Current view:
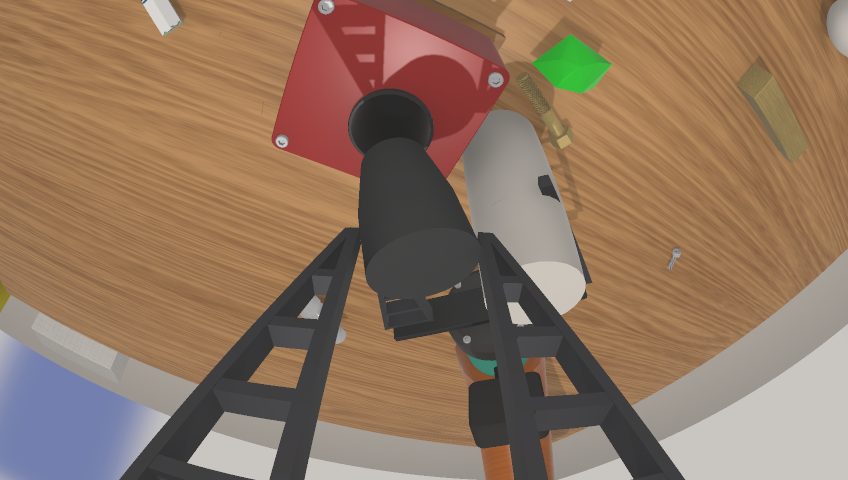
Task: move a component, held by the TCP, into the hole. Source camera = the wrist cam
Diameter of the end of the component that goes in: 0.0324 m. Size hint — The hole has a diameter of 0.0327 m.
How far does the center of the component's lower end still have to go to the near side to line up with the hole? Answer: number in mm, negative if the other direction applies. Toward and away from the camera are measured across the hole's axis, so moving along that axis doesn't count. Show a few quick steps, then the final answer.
Leading end at x=394, y=164, hole at x=390, y=130
Gap along the axis ≈ 22.8 mm
Pushed straight in, it lands at x=398, y=134
Its miss has a component of 2.5 px to the far side
Scale that way ≈ 2.11 px/mm
Offset = 2.5 / 2.11 = 1.2 mm
Final answer: 1.2
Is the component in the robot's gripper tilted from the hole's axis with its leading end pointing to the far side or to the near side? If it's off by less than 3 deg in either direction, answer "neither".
near side
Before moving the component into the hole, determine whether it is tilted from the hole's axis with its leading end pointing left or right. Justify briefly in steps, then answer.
Leading end at x=394, y=164
30 mm back along its center line: x=412, y=226
If it were straight, that would be at x=387, y=219
The difference has a component of 26.5 px right
At about 3.24 px/mm, that's 26.5 / 3.24 = 8.2 mm
Its rear end leans asin(8.2 / 30) = 16° that way, so its leading end points left
Final answer: left
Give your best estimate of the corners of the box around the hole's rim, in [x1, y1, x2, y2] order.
[351, 94, 430, 163]
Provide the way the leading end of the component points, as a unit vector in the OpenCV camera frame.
[-0.23, -0.76, 0.61]
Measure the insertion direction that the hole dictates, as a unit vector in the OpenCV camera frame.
[0.02, -0.69, 0.72]
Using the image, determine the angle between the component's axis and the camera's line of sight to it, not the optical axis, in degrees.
41 deg
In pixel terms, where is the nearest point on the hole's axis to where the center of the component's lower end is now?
x=384, y=160
